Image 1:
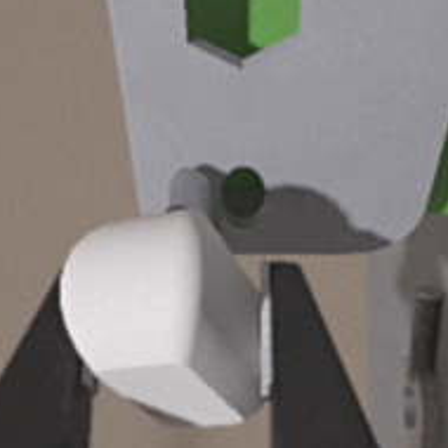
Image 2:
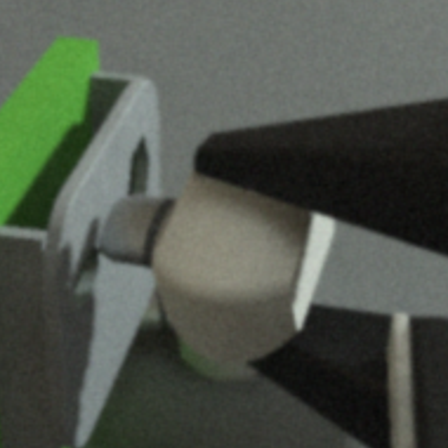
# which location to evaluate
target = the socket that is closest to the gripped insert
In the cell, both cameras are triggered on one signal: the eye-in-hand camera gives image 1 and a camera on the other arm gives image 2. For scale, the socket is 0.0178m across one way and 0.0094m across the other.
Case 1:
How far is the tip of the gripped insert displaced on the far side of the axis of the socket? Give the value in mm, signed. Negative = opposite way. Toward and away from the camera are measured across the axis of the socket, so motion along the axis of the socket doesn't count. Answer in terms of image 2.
0.5
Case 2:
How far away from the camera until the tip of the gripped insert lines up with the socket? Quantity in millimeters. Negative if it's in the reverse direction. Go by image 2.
-0.5
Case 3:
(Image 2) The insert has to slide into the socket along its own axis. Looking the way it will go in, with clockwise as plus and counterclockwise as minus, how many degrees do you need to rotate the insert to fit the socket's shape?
+20°
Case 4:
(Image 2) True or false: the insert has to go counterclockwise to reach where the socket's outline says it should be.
False.
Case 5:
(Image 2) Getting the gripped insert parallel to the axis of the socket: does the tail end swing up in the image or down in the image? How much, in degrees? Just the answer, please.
2° up
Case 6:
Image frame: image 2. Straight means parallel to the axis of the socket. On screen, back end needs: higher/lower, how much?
Higher, 2°
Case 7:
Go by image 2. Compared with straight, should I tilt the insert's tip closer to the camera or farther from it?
Closer to the camera.
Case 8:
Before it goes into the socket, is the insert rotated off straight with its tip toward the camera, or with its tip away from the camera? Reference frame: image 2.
It's rotated with its tip away from the camera.
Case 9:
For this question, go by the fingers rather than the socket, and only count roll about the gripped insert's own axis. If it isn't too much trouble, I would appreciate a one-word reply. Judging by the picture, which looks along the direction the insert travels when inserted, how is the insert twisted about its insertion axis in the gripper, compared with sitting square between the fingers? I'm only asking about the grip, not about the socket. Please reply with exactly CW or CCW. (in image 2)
CCW
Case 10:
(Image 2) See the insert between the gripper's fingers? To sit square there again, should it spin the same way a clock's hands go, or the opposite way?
It should spin the same way as a clock's hands, by 20°.
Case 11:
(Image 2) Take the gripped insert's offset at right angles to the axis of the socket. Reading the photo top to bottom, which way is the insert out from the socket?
Toward the top
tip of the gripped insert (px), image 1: [196, 189]
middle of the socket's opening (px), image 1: [243, 198]
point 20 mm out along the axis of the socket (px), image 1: [243, 277]
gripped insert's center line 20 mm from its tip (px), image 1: [186, 281]
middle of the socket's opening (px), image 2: [87, 277]
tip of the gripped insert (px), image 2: [111, 225]
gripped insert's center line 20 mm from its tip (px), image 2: [207, 239]
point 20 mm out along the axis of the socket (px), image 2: [186, 289]
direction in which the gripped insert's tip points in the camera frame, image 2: [-0.95, -0.15, 0.26]
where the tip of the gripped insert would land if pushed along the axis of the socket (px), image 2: [94, 223]
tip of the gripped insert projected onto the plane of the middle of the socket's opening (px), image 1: [197, 176]
